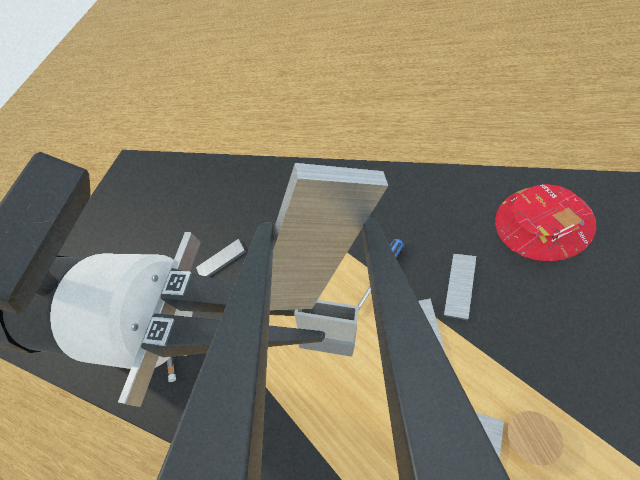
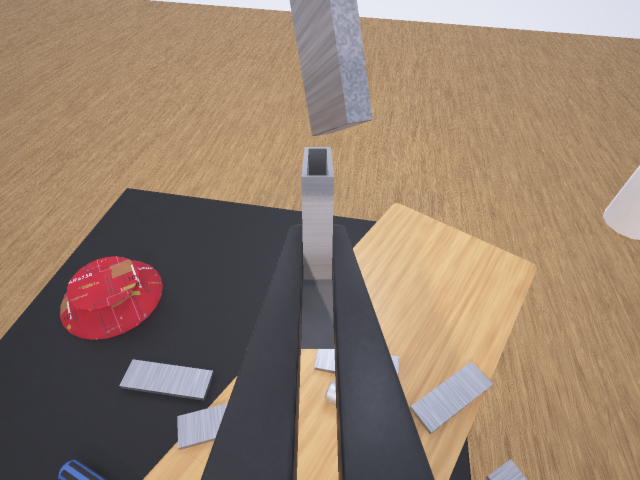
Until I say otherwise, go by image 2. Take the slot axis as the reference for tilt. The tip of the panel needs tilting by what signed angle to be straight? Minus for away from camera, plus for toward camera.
-16°
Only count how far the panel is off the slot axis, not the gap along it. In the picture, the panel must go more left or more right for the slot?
More left
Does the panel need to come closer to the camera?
No.
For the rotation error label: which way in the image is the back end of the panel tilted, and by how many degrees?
Left, 10°
